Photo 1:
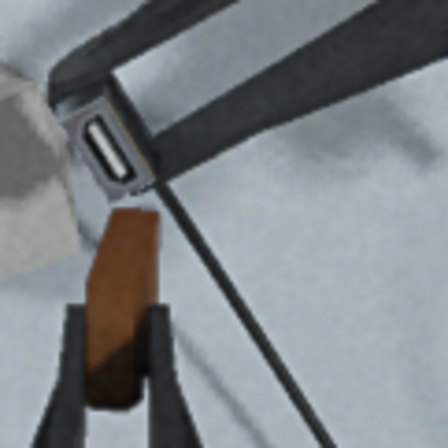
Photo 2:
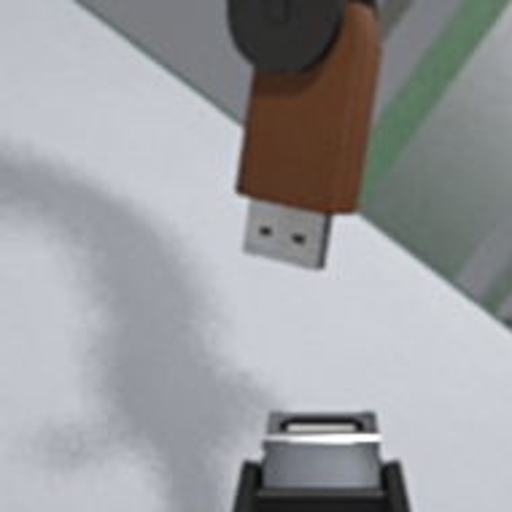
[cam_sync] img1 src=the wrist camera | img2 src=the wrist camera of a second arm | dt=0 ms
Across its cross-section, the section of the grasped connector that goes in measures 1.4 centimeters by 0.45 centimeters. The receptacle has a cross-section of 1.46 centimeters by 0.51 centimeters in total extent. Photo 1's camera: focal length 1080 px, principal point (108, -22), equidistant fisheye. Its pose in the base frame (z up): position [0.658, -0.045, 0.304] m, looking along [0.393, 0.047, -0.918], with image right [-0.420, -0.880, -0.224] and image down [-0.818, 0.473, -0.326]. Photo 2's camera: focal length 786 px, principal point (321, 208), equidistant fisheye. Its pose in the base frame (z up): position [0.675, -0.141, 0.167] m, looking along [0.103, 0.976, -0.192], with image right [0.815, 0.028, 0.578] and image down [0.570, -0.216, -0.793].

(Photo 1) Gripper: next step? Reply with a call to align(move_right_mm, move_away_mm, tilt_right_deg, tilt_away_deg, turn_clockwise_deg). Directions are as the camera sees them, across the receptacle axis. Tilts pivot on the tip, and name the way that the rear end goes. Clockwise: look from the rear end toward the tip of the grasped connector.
align(-2.7, -5.1, 9, 6, -30)
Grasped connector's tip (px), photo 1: (140, 244)
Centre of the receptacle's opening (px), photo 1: (107, 152)
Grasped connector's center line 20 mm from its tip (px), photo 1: (127, 295)
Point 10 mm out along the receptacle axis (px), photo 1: (110, 172)
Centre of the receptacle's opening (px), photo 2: (321, 423)
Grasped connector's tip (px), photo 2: (285, 261)
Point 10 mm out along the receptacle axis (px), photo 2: (321, 371)
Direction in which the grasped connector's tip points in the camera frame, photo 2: [-0.16, 0.98, 0.10]
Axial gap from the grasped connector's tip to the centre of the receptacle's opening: 29 mm
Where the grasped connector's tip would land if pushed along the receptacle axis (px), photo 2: (287, 425)
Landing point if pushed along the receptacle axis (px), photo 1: (126, 175)
